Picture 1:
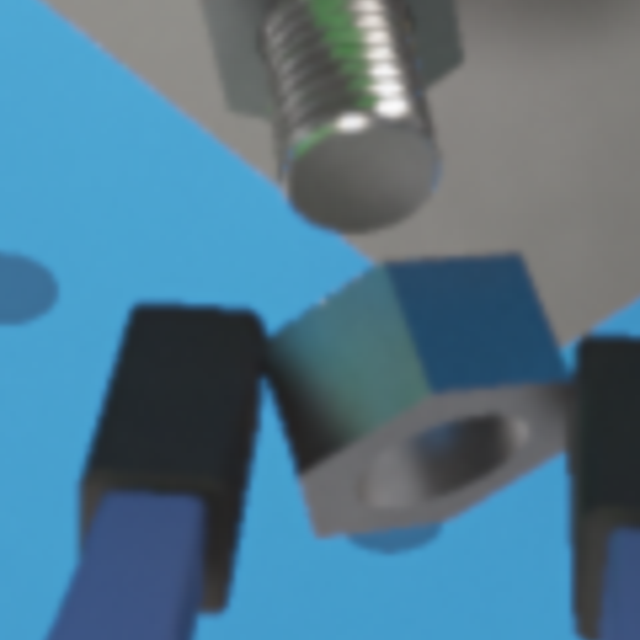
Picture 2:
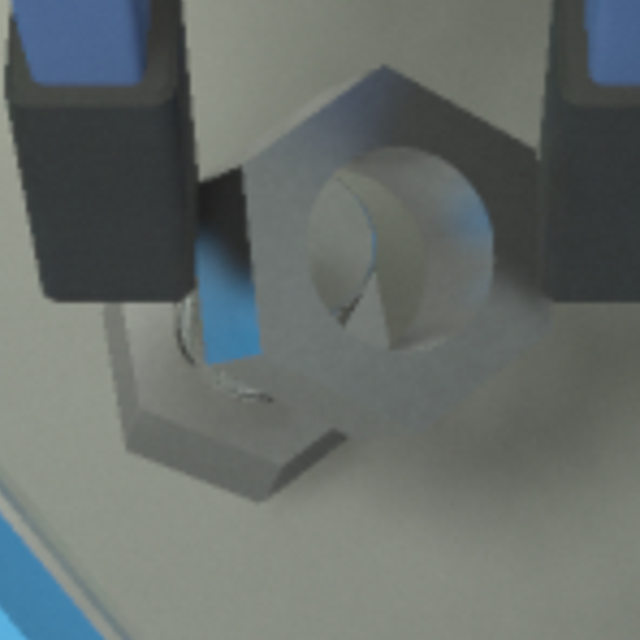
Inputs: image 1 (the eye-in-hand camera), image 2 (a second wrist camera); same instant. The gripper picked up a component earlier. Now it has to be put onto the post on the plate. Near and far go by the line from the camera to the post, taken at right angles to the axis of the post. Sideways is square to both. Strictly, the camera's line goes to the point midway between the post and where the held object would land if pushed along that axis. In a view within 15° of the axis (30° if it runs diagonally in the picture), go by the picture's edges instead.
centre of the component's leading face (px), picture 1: x=394, y=329
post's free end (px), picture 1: x=361, y=180
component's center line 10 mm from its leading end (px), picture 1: x=440, y=458
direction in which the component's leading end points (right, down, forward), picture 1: [-0.32, -0.73, 0.61]
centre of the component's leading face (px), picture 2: x=338, y=267
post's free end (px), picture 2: x=293, y=238
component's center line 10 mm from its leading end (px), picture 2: x=400, y=249
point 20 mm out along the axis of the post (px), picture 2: x=350, y=111
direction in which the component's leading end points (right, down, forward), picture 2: [-0.38, -0.01, 0.92]
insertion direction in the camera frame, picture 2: [-0.20, 0.26, 0.95]
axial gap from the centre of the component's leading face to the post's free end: 9 mm
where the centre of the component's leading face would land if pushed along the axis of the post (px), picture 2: x=313, y=318
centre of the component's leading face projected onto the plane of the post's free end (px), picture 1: x=377, y=234
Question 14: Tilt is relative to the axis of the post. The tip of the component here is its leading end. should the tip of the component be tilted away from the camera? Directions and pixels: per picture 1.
yes
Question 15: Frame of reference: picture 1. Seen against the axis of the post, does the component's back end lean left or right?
right
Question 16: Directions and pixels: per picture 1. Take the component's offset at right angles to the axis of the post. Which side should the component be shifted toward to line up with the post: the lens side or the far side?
the lens side
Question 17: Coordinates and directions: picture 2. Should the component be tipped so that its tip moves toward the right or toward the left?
Its tip should move toward the right.
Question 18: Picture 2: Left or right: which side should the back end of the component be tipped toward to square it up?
Left
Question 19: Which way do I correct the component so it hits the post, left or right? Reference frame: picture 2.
left
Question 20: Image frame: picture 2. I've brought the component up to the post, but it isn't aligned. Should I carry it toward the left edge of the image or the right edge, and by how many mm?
The left edge, 3 mm
